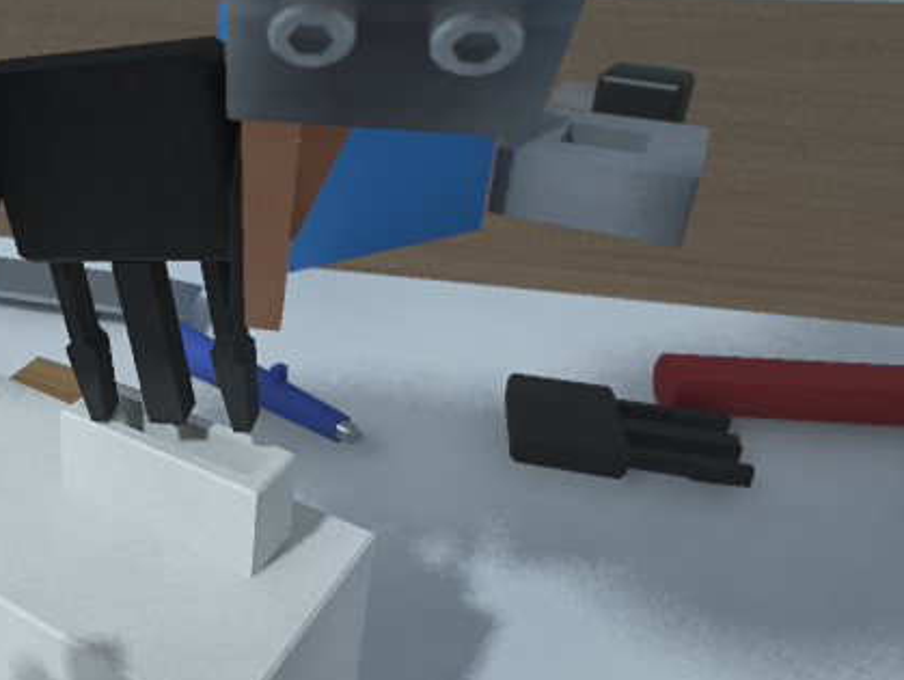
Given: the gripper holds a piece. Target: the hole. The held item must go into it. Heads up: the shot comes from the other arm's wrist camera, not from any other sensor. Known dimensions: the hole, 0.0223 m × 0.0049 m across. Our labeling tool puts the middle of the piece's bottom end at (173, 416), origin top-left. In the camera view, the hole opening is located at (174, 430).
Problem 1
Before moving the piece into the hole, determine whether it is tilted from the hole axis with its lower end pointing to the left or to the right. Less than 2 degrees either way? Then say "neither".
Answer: right
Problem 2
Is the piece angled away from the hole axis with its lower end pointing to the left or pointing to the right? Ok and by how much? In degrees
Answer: right, 12 degrees
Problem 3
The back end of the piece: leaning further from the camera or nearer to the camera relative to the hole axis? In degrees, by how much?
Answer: nearer, 2 degrees
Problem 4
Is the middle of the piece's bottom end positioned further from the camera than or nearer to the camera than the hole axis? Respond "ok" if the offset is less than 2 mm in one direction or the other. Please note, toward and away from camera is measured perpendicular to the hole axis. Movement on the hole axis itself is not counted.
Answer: ok
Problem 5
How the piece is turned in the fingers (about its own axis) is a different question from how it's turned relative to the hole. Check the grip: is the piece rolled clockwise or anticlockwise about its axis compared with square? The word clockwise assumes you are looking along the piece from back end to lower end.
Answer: clockwise
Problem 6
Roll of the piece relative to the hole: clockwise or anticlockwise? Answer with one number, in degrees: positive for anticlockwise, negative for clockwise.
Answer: 14
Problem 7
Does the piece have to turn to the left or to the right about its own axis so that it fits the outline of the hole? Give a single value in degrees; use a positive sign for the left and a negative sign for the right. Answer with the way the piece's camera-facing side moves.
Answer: 14
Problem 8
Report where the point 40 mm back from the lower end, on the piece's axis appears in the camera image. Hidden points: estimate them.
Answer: (96, 75)
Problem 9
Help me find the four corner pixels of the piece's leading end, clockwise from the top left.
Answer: (103, 400), (260, 410), (250, 433), (90, 421)
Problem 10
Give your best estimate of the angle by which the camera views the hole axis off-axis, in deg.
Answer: 55 degrees
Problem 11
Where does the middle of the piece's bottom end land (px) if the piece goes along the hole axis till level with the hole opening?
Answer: (173, 431)
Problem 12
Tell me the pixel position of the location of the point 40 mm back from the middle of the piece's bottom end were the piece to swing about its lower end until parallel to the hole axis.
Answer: (181, 64)
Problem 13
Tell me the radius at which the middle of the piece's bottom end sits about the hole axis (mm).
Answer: 0 mm
